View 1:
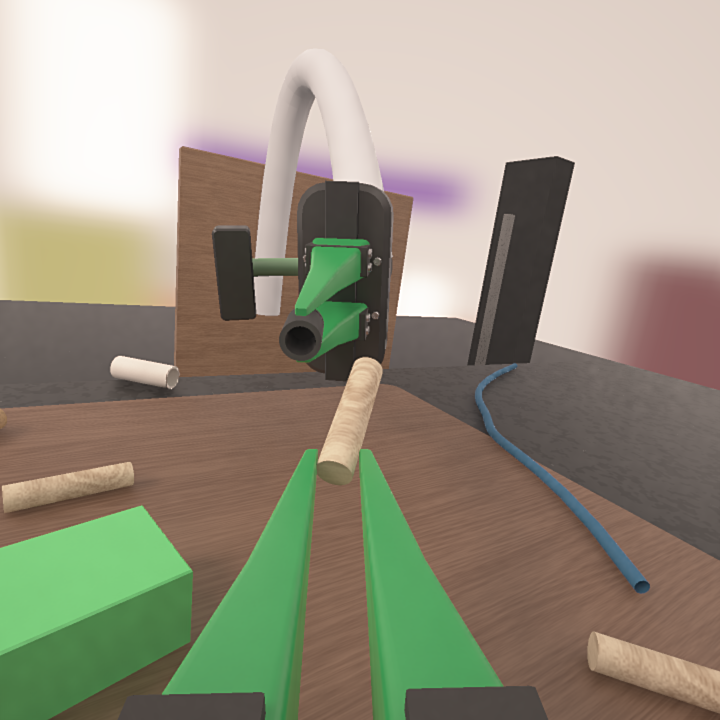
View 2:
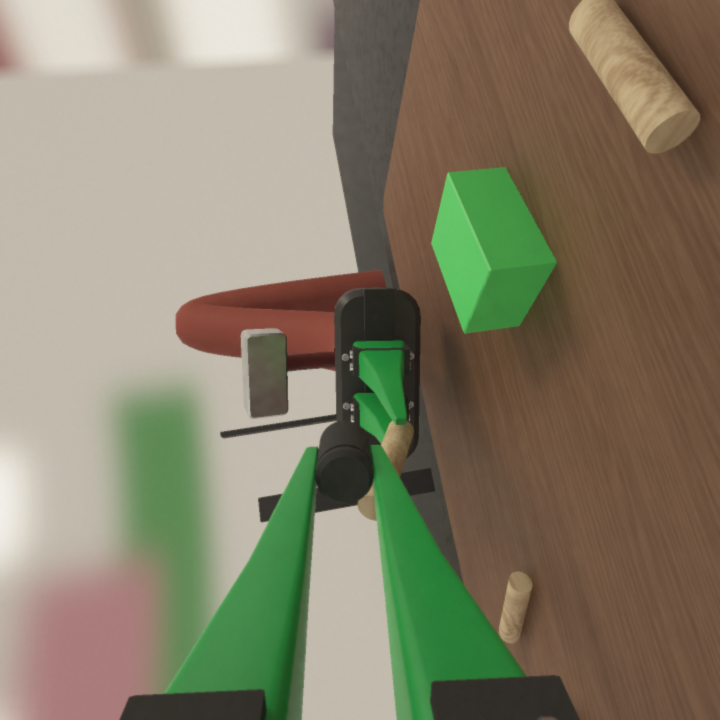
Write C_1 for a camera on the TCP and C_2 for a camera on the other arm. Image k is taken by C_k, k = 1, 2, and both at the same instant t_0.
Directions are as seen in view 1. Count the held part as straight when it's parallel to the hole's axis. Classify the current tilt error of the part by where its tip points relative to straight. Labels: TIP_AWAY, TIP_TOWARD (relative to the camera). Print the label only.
TIP_TOWARD
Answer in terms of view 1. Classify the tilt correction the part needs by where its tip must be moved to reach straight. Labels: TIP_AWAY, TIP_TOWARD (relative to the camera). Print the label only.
TIP_AWAY
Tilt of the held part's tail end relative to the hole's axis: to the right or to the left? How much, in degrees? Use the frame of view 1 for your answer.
14° left
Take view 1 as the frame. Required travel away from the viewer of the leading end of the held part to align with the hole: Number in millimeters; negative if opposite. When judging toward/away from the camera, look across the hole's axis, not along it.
-9.1
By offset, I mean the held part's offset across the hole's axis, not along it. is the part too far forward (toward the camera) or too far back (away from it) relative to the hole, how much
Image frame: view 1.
too far back, 9.1 mm
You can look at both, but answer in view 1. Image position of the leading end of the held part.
(367, 369)
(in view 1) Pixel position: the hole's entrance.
(300, 341)
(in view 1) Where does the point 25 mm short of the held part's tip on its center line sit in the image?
(353, 414)
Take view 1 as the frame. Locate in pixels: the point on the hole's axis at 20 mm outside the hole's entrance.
(295, 358)
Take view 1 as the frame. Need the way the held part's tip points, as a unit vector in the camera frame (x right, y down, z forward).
[0.22, -0.61, 0.76]
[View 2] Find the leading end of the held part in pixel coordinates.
(373, 508)
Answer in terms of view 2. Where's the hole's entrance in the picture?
(344, 443)
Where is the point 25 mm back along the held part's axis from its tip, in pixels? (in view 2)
(388, 464)
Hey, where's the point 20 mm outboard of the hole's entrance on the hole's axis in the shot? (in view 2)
(343, 424)
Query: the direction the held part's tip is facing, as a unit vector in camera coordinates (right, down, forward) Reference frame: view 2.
[-0.28, 0.43, -0.86]
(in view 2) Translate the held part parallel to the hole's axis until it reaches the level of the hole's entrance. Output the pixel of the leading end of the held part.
(374, 514)
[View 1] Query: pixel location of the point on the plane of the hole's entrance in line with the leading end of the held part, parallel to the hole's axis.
(367, 365)
